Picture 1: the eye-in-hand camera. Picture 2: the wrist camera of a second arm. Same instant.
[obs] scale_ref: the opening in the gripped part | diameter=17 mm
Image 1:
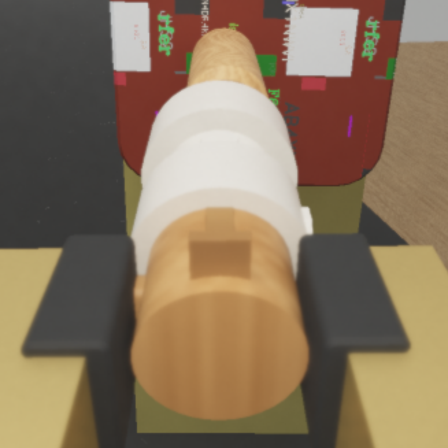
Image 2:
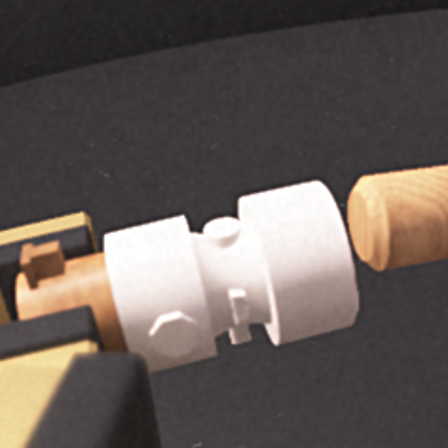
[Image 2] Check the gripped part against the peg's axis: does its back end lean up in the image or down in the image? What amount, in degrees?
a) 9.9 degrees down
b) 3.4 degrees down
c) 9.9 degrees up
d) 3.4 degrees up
b

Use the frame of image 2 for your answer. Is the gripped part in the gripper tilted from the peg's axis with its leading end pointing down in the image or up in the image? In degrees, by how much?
Up, 3.4 degrees

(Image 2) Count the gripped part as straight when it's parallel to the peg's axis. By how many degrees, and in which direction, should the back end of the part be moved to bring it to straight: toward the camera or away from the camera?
2.5°, toward the camera

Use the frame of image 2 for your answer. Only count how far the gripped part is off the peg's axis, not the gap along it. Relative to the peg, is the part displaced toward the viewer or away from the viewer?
Away from the viewer
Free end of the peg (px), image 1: x=227, y=111
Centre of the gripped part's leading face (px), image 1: x=219, y=146
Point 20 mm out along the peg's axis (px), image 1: x=229, y=150
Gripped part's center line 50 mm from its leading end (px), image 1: x=220, y=345
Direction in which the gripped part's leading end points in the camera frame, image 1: [-0.02, -0.48, 0.88]
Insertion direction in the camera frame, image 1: [-0.03, -0.42, 0.91]
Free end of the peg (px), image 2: x=360, y=225
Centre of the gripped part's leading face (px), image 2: x=332, y=253
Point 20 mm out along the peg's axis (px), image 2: x=242, y=245
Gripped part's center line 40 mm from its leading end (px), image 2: x=102, y=310
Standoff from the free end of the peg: 4.4 mm
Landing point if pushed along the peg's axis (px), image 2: x=356, y=249
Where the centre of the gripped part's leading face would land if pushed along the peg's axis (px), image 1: x=219, y=138

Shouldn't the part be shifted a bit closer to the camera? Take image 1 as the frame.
Yes
